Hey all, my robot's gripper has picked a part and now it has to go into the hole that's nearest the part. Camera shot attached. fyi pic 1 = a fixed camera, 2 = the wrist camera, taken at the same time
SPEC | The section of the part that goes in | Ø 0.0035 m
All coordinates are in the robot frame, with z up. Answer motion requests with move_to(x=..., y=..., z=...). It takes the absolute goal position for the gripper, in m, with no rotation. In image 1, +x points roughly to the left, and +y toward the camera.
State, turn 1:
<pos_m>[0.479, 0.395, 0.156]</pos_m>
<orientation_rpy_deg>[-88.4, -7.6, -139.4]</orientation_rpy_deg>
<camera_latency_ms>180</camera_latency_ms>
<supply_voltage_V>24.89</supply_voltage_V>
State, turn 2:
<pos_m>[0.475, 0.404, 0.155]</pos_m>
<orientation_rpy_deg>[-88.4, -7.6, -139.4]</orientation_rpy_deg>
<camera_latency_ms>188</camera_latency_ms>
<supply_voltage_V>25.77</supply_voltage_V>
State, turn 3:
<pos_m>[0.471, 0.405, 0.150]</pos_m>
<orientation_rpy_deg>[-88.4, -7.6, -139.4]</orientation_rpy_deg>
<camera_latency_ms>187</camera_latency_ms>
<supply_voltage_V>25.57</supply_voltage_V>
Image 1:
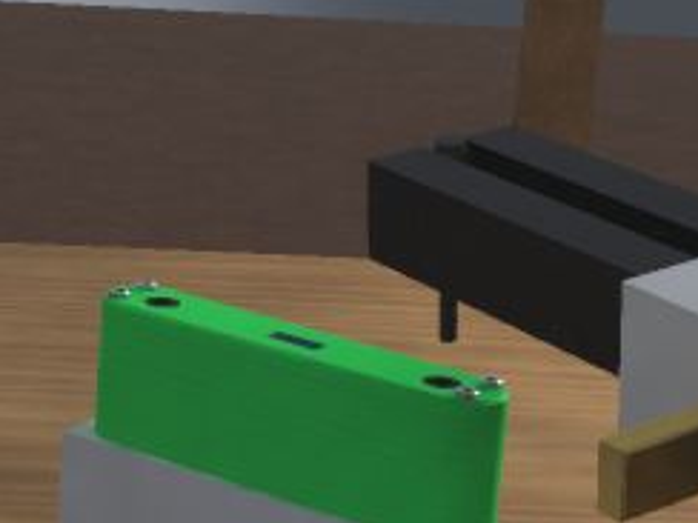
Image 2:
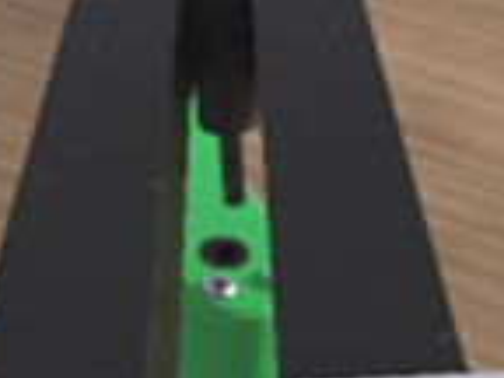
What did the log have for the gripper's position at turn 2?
[0.475, 0.404, 0.155]

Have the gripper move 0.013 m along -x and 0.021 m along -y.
move_to(x=0.458, y=0.384, z=0.150)
